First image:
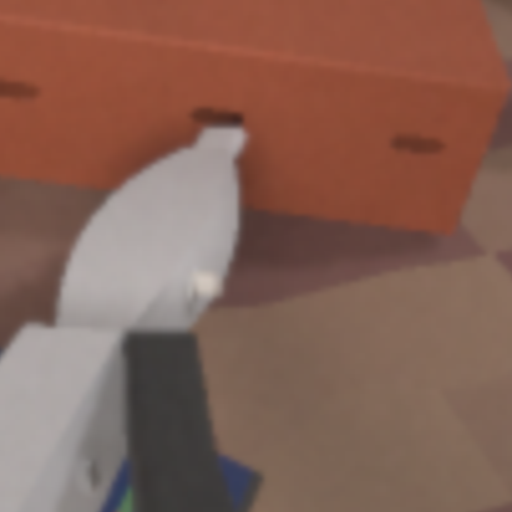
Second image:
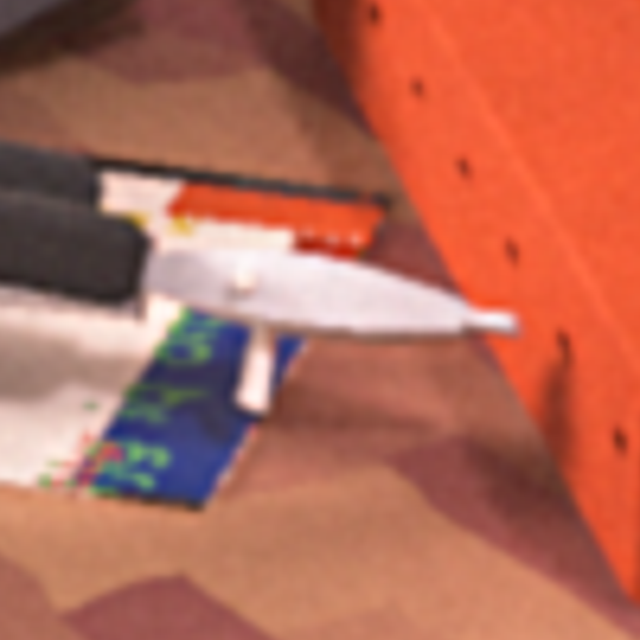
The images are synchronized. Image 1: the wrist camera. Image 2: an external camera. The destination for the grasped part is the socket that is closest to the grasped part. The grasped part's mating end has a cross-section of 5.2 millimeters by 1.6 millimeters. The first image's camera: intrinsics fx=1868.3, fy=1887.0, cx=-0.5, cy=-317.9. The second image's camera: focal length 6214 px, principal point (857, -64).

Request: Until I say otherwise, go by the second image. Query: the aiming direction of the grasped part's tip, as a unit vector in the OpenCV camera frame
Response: [0.98, 0.13, -0.15]
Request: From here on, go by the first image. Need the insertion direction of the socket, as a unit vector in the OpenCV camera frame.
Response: [0.00, -0.48, 0.88]
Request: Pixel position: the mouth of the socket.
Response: (217, 118)
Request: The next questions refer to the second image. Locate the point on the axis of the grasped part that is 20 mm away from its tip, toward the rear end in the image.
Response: (320, 299)
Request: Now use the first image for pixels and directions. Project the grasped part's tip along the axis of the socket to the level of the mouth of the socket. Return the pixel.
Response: (220, 103)
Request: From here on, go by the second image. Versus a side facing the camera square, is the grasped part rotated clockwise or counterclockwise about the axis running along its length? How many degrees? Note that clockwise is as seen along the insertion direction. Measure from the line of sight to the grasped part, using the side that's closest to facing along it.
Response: Can't tell exactly from this view: probably between 2° clockwise and 55° counterclockwise. I'd look again from closer, or from another side.
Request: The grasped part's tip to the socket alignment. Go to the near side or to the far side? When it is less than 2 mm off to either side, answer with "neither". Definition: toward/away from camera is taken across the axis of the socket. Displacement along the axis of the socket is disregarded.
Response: neither
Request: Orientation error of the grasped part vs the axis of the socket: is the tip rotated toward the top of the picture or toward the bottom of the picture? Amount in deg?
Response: 10° down
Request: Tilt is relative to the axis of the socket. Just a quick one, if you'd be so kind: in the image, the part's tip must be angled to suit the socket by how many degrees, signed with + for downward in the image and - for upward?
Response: -10°
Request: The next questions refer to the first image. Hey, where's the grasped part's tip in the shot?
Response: (224, 134)
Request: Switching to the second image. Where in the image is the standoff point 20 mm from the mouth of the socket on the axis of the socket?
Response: (365, 353)
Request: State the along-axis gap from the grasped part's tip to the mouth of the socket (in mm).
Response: 5.0
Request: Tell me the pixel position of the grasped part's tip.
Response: (516, 327)
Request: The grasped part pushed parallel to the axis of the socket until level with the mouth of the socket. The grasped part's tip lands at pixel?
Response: (565, 326)
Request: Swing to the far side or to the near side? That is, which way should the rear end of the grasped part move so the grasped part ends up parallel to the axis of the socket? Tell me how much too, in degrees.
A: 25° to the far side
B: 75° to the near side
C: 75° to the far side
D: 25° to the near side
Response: D
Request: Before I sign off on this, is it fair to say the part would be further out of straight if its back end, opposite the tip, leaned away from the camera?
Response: Yes
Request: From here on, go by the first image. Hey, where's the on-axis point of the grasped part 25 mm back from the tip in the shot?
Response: (139, 276)
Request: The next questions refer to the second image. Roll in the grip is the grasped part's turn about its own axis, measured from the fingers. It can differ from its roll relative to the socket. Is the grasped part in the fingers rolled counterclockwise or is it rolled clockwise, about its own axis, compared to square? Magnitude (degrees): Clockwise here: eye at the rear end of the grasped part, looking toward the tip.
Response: Hard to tell from this view: probably between 12° counterclockwise and 41° counterclockwise. I'd look again from closer, or from another side.
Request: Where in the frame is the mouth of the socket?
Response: (564, 347)
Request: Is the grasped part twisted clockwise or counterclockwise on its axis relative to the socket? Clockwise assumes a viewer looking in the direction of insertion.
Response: counterclockwise
